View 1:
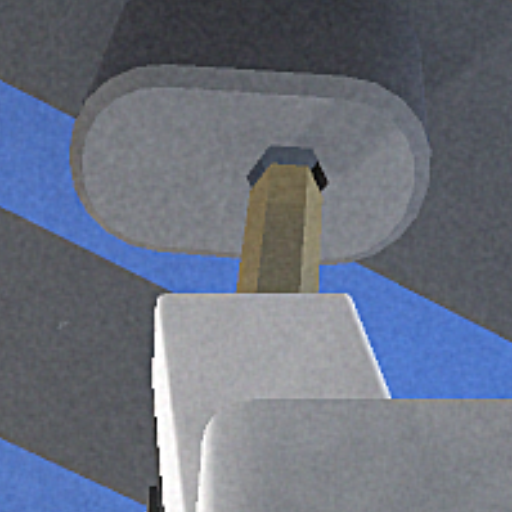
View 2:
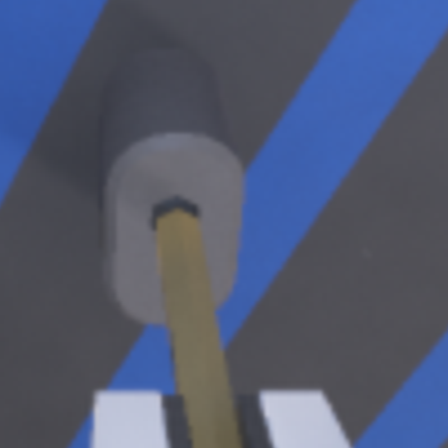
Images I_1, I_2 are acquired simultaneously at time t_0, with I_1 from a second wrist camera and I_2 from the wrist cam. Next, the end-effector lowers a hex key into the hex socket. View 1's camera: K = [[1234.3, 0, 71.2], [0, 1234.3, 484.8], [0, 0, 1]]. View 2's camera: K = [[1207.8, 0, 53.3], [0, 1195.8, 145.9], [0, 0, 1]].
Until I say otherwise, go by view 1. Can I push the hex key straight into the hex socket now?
Yes. It's lined up and straight, so guide it straight in.
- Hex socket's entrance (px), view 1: (287, 179)
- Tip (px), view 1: (286, 191)
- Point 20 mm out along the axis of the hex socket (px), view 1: (274, 315)
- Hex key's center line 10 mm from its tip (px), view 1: (280, 256)
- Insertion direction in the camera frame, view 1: [0.17, -0.64, 0.75]
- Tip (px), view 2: (176, 227)
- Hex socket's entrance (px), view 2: (175, 217)
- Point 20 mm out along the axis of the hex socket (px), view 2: (191, 327)
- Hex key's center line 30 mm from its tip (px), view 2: (205, 409)
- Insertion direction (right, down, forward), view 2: [0.00, -0.52, 0.85]
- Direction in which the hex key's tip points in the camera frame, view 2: [0.00, -0.52, 0.85]
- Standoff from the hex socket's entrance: 2 mm
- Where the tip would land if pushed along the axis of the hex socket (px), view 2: (175, 217)
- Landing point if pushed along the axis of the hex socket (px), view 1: (287, 180)
